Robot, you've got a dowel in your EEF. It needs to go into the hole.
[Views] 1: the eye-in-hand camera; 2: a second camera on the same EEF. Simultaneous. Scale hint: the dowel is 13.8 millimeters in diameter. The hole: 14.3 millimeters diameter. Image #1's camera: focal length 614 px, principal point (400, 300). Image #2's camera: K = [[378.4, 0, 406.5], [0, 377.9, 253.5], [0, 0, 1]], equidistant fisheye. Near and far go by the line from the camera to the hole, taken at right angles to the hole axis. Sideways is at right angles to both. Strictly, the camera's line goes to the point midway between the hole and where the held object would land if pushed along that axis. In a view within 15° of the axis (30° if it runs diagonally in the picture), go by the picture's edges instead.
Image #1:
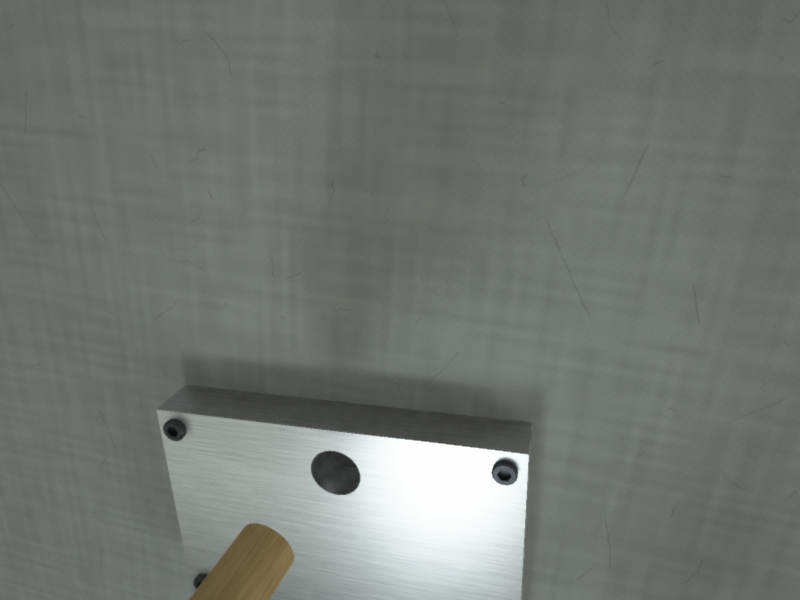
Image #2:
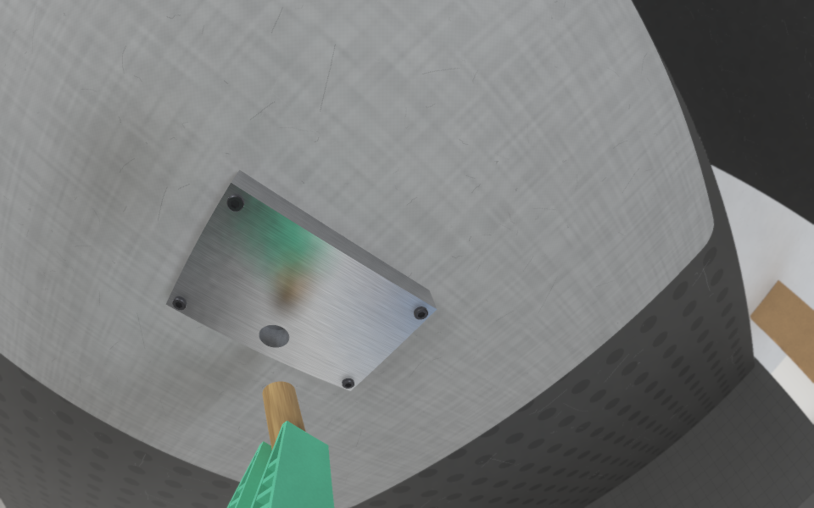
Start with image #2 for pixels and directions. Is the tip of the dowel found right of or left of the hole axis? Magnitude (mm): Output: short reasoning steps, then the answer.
Leading end at (279, 392), hole at (274, 336)
Gap along the axis ≈ 29.9 mm
Pushed straight in, it lands at (282, 342)
Its miss has a component of 9.3 px right
Scale that way ≈ 2.14 px/mm
Offset = 9.3 / 2.14 = 4.3 mm
Answer: right, 4.3 mm

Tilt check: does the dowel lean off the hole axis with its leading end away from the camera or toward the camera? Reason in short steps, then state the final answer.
If it were straight, the dowel would be seen about 52° from end-on
It's seen about 49° from end-on
Its rear end leans 52 - 49 = 3° toward the camera, so its leading end points away from the camera
Answer: away

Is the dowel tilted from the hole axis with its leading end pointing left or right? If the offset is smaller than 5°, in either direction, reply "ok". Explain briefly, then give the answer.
Leading end at (279, 392)
10 mm back along its center line: (282, 411)
If it were straight, that would be at (277, 412)
The difference has a component of 4.8 px right
At about 2.54 px/mm, that's 4.8 / 2.54 = 1.9 mm
Its rear end leans asin(1.9 / 10) = 11° that way, so its leading end points left
Answer: left

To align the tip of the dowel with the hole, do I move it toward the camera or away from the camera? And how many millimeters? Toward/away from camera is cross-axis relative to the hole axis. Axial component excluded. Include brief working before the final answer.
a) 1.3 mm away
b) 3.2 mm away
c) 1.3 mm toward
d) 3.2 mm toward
Image #2: leading end at (279, 392), hole at (274, 336)
Image #1: leading end at (268, 545), hole at (335, 473)
Let g be the gap along the axis, d the offset away from image #2's camera, and s the offset to the right in image #2
s ≈ 4.4 mm
In image #2 it looks 22.9 mm out along the axis: 0.69 g + 0.72 d - 0.01 s = 22.9
In image #1 it looks 21.2 mm out along the axis: 0.67 g - 0.45 d + 0.59 s = 21.2
Solving: g = 29.9 mm, d = 3.2 mm
Answer: d

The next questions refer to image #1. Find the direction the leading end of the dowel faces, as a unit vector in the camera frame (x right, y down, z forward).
[0.38, -0.47, 0.80]

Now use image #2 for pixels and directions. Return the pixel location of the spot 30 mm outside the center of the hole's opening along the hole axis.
(268, 386)

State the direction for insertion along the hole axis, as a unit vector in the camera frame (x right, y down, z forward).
[-0.19, -0.51, 0.84]

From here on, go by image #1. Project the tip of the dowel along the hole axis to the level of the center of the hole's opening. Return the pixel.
(316, 467)
